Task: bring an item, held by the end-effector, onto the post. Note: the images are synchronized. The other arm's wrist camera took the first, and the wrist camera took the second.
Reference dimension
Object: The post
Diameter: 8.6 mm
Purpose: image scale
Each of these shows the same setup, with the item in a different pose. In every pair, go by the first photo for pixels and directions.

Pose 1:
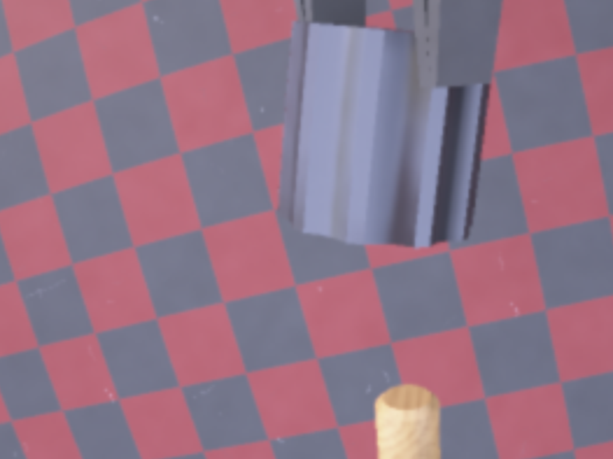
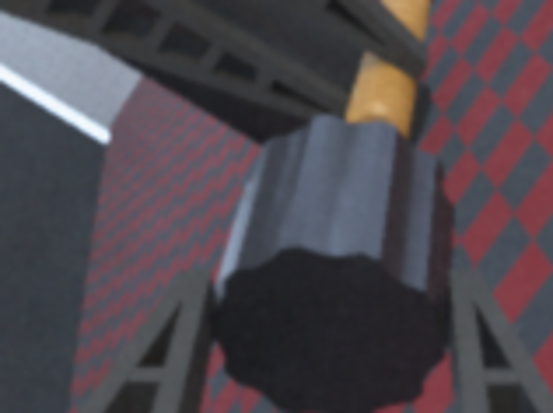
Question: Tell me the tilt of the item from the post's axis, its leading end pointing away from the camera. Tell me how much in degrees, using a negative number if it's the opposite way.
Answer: -5
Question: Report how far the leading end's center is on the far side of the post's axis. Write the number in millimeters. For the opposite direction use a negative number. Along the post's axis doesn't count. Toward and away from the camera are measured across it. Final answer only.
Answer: -1.9
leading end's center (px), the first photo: (375, 219)
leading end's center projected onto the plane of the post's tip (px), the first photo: (385, 406)
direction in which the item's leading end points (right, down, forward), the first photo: [-0.12, 0.93, 0.33]

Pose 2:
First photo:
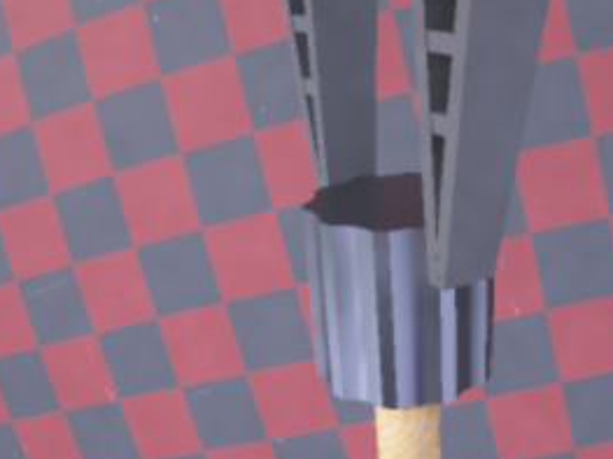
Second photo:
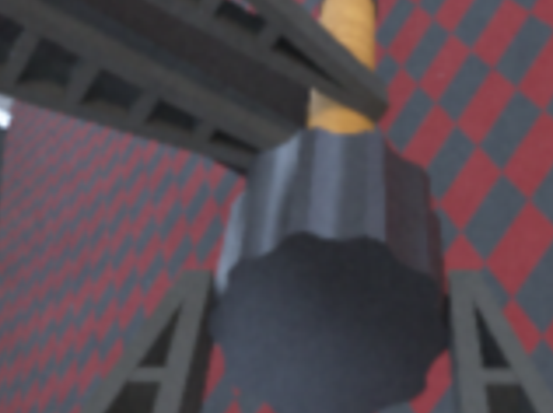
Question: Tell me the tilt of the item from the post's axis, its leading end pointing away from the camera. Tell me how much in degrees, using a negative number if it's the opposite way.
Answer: 0
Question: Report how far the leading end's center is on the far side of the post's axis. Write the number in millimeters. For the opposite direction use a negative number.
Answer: 0.0
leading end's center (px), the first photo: (405, 361)
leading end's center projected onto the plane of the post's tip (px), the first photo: (406, 397)
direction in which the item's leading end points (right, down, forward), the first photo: [0.01, 0.90, 0.43]

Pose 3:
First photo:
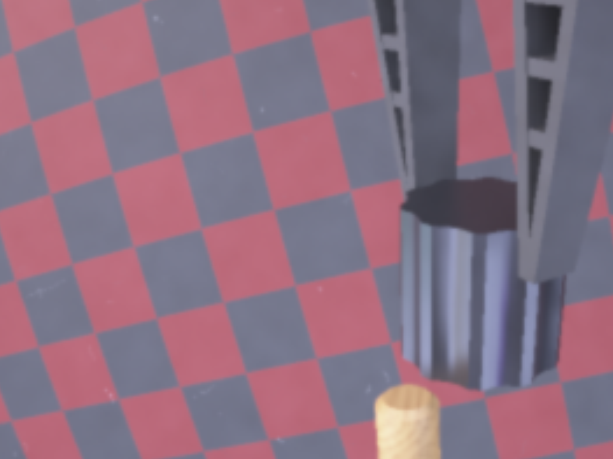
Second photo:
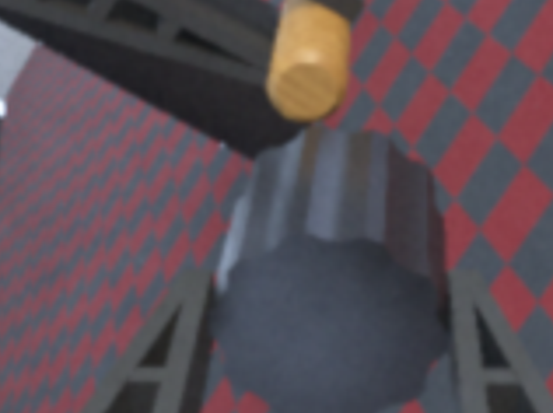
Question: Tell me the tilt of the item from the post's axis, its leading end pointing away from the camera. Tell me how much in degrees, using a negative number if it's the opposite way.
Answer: 1
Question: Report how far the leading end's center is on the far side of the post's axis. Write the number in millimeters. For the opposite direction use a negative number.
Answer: 11.1
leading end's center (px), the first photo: (480, 348)
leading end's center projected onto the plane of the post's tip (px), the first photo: (480, 356)
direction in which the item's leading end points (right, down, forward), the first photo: [-0.01, 0.90, 0.44]

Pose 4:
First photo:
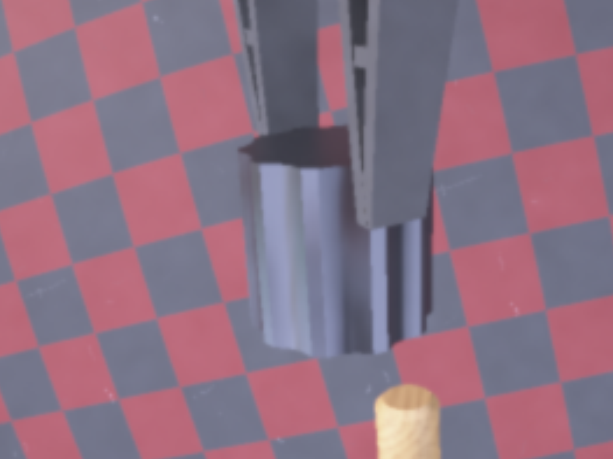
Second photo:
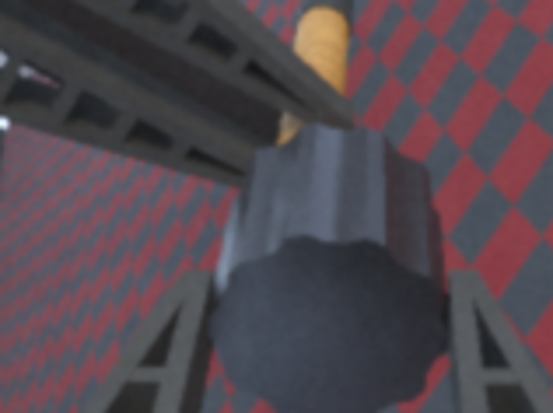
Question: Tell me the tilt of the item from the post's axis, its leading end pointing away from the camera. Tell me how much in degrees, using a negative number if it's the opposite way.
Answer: -1
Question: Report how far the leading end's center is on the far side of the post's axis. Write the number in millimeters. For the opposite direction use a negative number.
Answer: 1.0
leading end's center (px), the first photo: (342, 315)
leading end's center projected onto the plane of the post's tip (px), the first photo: (348, 397)
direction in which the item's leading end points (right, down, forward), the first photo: [-0.01, 0.91, 0.41]

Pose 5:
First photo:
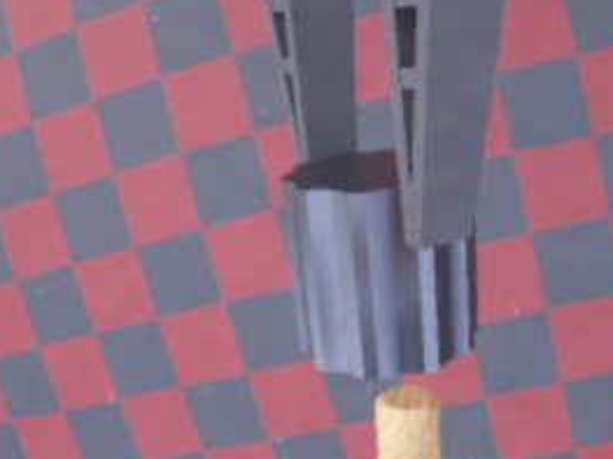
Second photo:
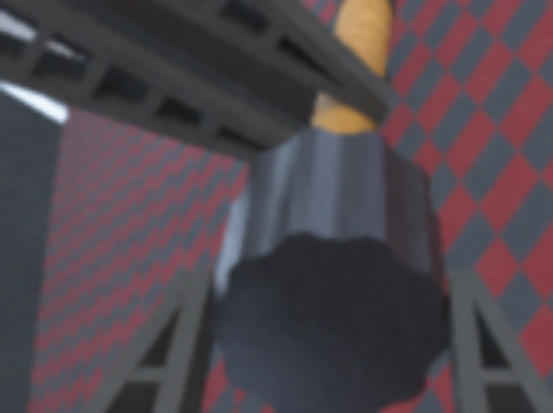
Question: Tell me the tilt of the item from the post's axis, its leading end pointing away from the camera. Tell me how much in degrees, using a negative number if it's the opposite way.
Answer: -3
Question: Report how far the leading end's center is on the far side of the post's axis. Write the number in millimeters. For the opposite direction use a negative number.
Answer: 0.2
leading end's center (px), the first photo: (389, 337)
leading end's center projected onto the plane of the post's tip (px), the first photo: (392, 397)
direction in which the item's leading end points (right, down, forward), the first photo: [0.04, 0.92, 0.38]
